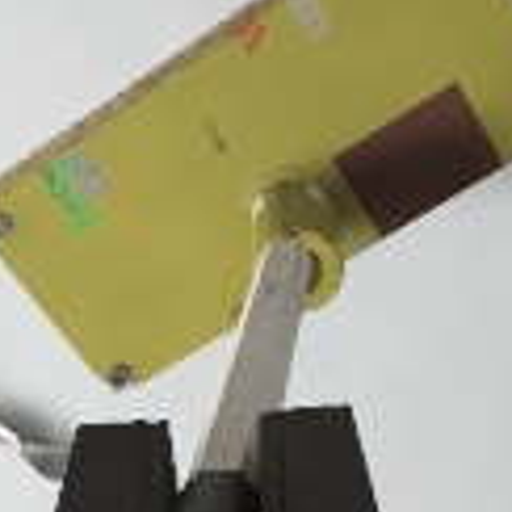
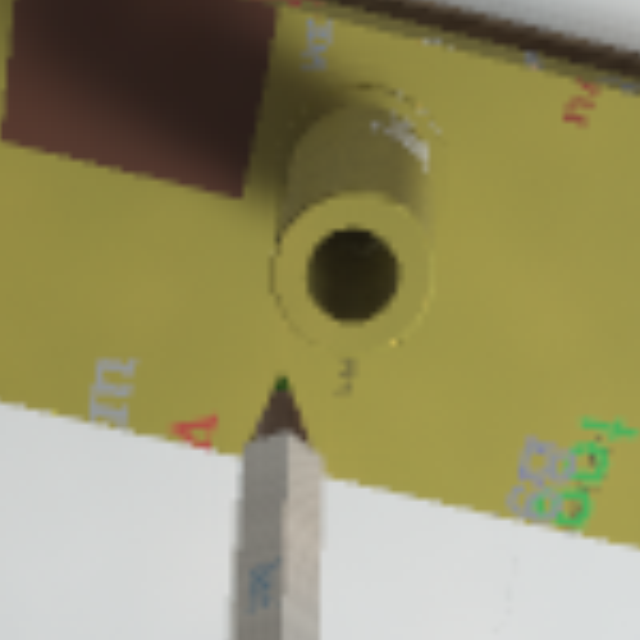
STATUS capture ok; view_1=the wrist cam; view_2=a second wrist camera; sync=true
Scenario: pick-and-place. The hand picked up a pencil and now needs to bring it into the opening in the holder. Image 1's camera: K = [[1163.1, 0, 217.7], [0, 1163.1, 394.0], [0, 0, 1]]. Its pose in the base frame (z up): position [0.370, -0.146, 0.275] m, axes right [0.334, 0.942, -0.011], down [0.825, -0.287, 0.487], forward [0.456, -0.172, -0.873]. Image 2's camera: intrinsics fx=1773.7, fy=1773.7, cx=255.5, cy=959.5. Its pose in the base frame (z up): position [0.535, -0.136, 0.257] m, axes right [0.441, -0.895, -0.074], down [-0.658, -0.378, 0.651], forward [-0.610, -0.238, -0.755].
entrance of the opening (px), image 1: (298, 272)
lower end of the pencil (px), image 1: (294, 230)
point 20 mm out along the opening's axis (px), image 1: (303, 313)
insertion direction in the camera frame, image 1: [0.01, -0.49, 0.87]
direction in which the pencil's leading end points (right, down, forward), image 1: [0.14, -0.43, 0.89]
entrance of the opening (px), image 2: (352, 276)
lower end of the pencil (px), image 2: (282, 378)
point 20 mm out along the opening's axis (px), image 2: (346, 342)
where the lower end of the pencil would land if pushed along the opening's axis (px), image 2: (286, 355)
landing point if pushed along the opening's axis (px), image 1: (292, 218)
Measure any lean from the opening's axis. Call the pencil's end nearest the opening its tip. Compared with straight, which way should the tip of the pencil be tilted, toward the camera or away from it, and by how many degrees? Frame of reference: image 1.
Toward the camera, 4.8°
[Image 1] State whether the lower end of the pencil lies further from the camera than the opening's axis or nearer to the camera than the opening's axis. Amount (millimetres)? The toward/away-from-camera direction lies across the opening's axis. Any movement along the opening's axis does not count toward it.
nearer, 12.3 mm
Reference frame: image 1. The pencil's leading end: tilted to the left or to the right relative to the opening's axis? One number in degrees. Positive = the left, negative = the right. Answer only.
-6.7
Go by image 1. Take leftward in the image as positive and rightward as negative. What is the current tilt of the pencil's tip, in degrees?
-6.7°
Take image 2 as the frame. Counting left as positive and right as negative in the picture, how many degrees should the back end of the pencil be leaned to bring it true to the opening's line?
3.2°
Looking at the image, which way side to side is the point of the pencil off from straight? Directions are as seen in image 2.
Left
